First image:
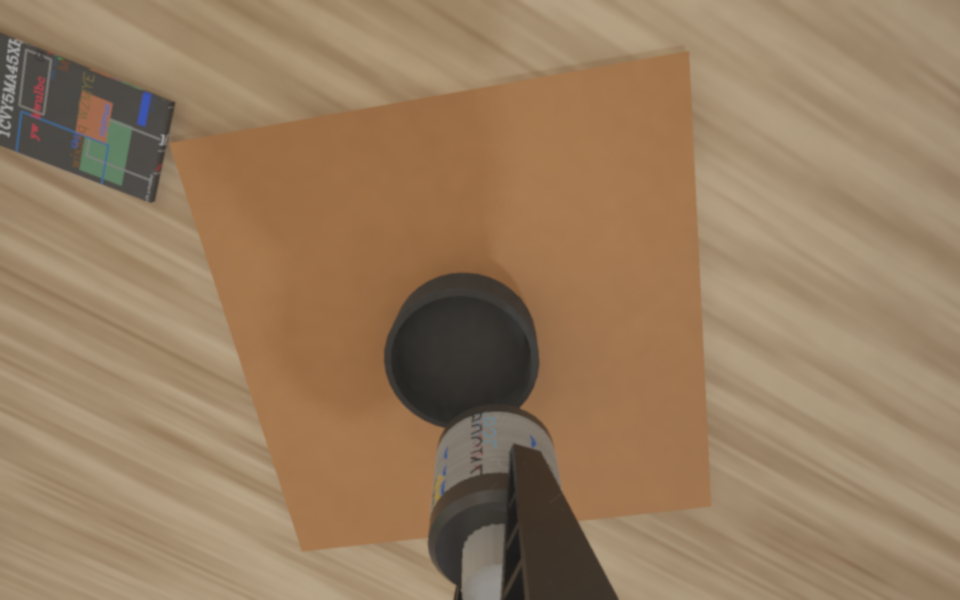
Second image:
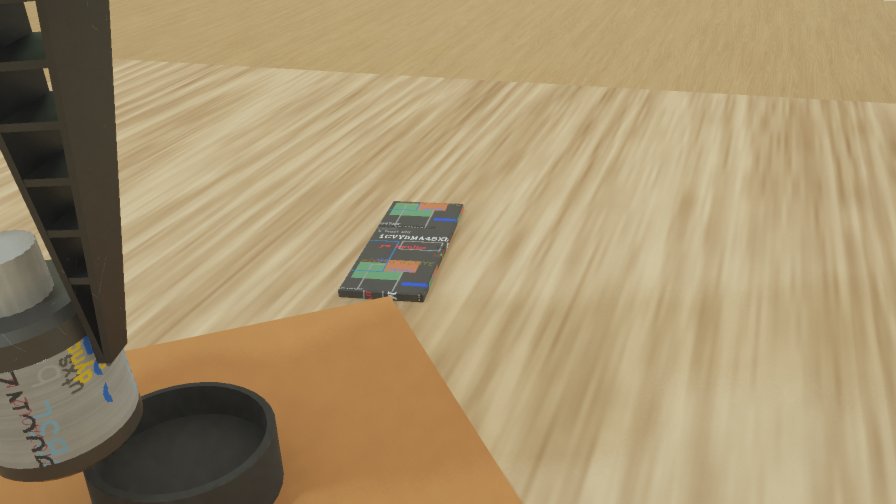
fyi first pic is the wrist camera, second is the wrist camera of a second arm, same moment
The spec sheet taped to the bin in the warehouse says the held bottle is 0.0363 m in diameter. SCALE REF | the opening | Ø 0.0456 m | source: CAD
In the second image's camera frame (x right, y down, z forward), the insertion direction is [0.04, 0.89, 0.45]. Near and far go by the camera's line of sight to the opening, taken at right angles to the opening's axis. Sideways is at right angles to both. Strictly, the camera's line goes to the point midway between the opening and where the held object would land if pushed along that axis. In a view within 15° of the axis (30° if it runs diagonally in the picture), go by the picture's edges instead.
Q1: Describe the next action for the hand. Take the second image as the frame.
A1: Tilt the held bottle's rear end 5° right, pivoting on its leading end. Shift the held bottle 2.5 cm right and 0.5 cm away from the camera. Then guide it straight in.
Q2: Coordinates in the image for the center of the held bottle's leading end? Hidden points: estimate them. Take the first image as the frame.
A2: (495, 449)
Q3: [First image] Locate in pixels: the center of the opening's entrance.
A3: (461, 363)
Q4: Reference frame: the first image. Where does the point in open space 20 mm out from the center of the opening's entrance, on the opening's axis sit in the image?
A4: (456, 392)
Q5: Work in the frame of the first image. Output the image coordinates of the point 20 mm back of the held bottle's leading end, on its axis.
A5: (497, 494)
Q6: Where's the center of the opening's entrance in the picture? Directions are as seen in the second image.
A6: (180, 435)
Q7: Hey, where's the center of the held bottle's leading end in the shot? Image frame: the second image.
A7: (70, 434)
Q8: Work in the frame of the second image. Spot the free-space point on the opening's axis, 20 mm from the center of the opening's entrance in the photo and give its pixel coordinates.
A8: (167, 372)
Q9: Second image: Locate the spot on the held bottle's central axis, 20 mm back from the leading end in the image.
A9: (42, 368)
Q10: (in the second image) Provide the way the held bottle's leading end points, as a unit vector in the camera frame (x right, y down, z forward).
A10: [0.11, 0.86, 0.49]
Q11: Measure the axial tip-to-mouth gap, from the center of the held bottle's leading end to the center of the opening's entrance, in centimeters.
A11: 1.3
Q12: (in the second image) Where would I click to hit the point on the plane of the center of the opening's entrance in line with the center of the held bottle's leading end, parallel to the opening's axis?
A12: (82, 476)
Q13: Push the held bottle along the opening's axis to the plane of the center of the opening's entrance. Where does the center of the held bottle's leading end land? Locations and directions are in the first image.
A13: (495, 426)
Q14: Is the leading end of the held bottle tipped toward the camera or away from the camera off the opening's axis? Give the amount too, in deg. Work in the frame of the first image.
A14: 5° toward
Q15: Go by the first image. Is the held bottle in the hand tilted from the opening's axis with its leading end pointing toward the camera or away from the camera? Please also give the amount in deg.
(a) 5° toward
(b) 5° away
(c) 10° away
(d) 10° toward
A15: a
